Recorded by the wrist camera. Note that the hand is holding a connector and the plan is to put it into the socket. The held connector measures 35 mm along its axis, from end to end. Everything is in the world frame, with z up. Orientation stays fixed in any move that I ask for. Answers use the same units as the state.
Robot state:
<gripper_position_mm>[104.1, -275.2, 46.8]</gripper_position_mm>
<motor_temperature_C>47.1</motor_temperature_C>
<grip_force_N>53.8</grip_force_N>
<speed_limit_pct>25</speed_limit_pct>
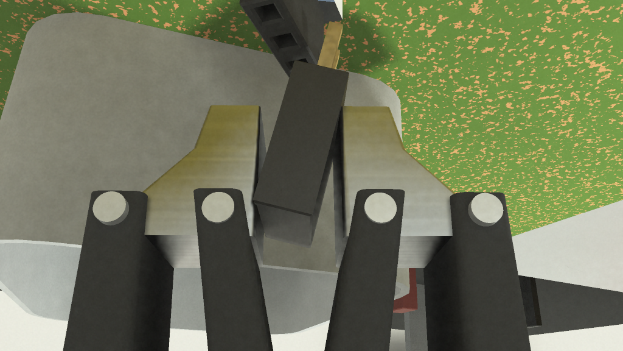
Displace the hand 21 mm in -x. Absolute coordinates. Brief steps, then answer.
Now at [104.1, -275.2, 46.8]
Move by [-21.0, 0.0, 0.0]
x: 104.1 - 21.0 = 83.1
y: -275.2 + 0.0 = -275.2
z: 46.8 + 0.0 = 46.8
=> [83.1, -275.2, 46.8]
